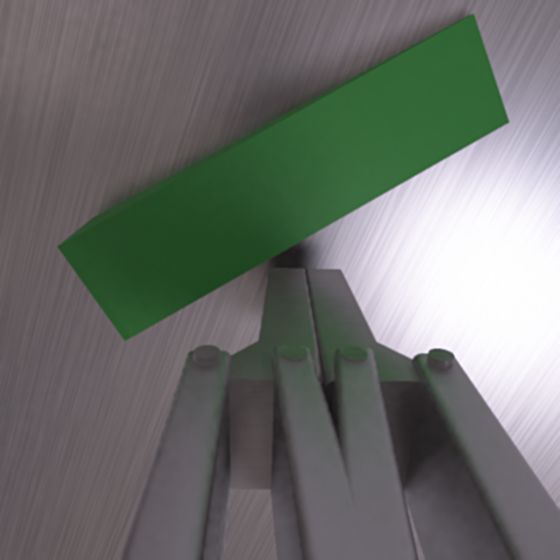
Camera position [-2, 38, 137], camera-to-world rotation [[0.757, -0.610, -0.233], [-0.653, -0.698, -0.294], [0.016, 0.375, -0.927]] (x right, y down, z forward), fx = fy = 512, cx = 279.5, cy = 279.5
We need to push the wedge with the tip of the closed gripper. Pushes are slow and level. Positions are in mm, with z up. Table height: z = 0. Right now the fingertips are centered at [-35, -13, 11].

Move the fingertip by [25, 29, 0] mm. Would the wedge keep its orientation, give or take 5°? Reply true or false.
false

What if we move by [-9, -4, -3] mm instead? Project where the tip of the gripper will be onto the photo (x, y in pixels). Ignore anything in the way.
[288, 334]

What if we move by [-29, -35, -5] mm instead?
[302, 433]
